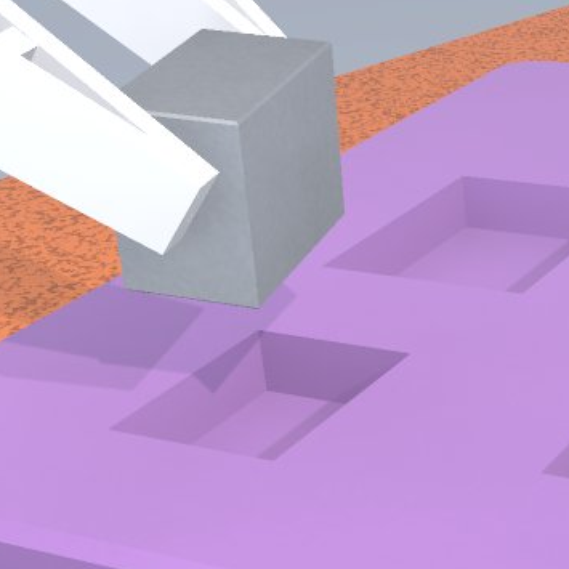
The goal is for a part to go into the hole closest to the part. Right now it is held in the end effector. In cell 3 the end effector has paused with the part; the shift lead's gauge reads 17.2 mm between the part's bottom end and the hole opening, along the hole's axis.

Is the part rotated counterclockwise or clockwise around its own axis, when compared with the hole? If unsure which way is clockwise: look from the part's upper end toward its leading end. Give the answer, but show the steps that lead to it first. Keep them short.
Across its leading end, its midline runs from [176, 243] to [304, 260]
Matched to the hole, that would run from [181, 239] to [299, 265]
So it's rolled about 9° counterclockwise
Final answer: Counterclockwise

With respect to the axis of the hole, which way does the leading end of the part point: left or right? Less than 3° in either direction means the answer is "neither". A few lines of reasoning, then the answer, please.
Leading end at [239, 252]
20 mm back along its center line: [219, 85]
If it were straight, that would be at [215, 79]
The difference has a component of 3.1 px right
At about 9.13 px/mm, that's 3.1 / 9.13 = 0.3 mm
Its upper end leans asin(0.3 / 20) = 1° that way, so its leading end points left
Final answer: neither

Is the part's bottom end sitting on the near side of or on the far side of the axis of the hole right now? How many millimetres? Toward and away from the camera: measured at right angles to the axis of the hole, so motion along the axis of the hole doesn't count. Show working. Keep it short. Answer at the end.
Leading end at [239, 252], hole at [265, 390]
Gap along the axis ≈ 17.2 mm
Pushed straight in, it lands at [258, 386]
Its miss has a component of 4.5 px to the far side
Scale that way ≈ 3.3 px/mm
Offset = 4.5 / 3.3 = 1.4 mm
Final answer: 1.4 mm to the far side

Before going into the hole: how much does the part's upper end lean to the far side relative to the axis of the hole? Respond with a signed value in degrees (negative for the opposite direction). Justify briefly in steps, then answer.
If it were straight, the part would be seen about 71° from end-on
It's seen about 65° from end-on
Its upper end leans 71 - 65 = 6° to the near side, so its leading end points to the far side
Final answer: -6

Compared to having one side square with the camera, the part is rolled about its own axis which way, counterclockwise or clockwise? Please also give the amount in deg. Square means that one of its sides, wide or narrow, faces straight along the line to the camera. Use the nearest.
28° clockwise
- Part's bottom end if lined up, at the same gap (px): [246, 255]
